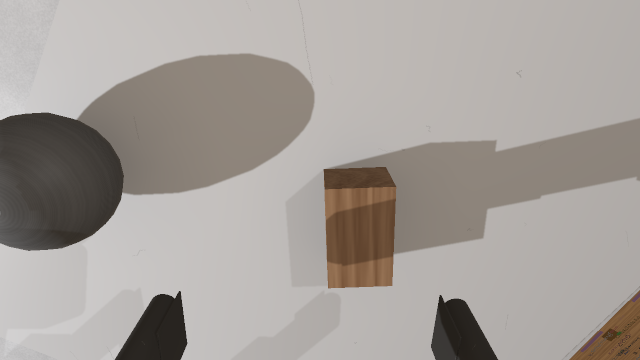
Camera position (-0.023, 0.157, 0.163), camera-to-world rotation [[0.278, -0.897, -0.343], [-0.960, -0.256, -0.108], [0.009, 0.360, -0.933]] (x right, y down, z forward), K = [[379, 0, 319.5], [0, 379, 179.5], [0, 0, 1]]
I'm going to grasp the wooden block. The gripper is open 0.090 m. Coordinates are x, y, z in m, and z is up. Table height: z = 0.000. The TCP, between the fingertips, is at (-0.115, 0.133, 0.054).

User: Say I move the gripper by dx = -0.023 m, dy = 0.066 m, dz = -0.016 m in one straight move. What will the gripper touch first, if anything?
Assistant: Nothing

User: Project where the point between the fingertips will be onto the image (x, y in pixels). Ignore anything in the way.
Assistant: (135, 299)

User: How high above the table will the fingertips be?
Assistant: 0.038 m
